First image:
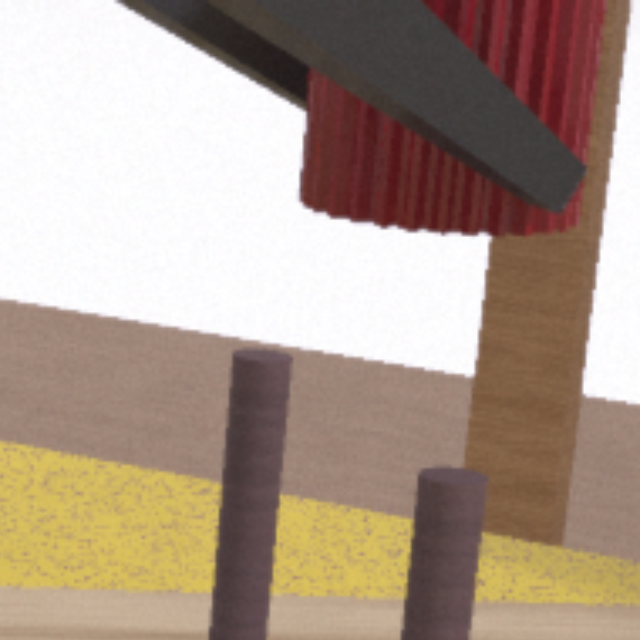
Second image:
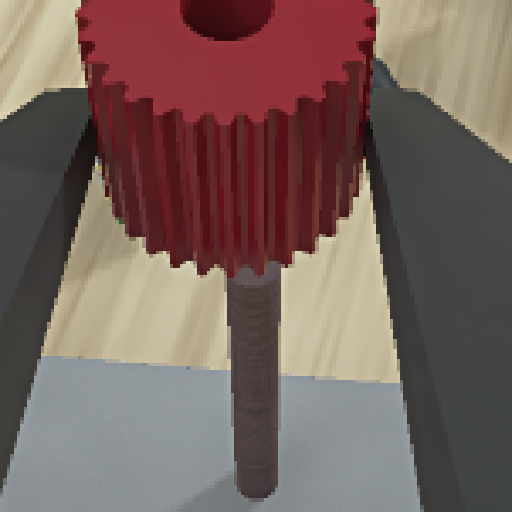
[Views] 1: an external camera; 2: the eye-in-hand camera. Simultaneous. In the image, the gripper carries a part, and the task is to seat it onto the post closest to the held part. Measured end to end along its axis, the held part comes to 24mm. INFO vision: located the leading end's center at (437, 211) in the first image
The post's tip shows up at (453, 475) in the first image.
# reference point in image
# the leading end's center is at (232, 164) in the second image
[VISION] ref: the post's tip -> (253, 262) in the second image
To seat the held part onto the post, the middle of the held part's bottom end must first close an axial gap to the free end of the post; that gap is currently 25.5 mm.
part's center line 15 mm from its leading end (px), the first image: (455, 49)
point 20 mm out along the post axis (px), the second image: (251, 165)
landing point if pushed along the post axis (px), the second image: (237, 290)
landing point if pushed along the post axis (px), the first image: (409, 472)
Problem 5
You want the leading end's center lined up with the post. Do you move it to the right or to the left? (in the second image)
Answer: right
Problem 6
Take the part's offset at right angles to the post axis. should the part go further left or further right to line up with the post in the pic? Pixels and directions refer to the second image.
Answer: further right
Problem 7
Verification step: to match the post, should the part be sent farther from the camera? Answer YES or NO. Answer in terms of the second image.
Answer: YES
